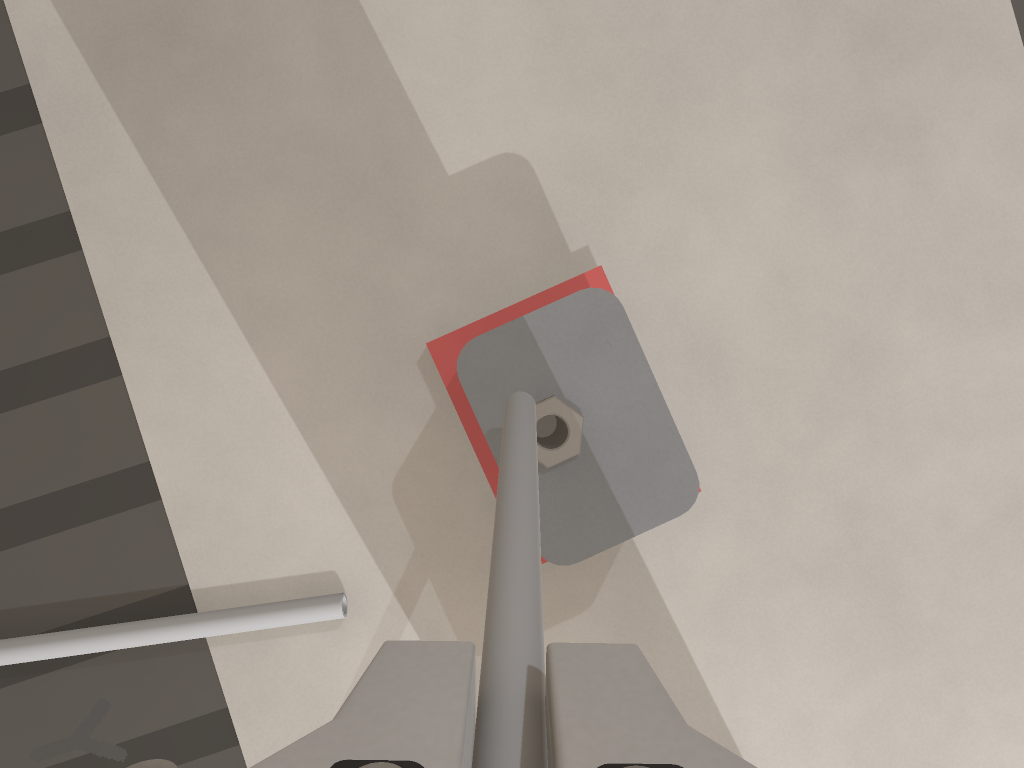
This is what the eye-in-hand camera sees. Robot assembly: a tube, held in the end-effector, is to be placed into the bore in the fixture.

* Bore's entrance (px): [551, 432]
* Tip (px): [520, 405]
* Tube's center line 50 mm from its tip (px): [516, 526]
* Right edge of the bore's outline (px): [568, 431]
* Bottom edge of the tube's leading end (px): [520, 420]
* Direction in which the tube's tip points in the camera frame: [0.02, -0.33, 0.94]
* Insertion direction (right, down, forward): [-0.03, -0.01, 1.00]
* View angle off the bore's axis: 7 degrees
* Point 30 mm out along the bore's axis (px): [565, 446]
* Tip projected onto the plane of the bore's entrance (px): [519, 404]
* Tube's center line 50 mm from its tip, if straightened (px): [534, 423]

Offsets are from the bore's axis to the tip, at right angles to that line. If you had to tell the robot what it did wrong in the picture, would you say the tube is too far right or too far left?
I'd say it's too far left.

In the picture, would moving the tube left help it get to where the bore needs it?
No

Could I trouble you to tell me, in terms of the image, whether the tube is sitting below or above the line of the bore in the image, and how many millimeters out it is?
Above, 6.5 mm

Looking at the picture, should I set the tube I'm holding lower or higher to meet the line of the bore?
lower

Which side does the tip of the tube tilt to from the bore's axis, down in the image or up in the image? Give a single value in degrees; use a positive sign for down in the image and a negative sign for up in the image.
-18

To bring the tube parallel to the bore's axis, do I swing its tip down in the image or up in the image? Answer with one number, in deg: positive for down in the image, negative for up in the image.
18

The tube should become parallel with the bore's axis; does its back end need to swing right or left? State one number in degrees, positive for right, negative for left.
3
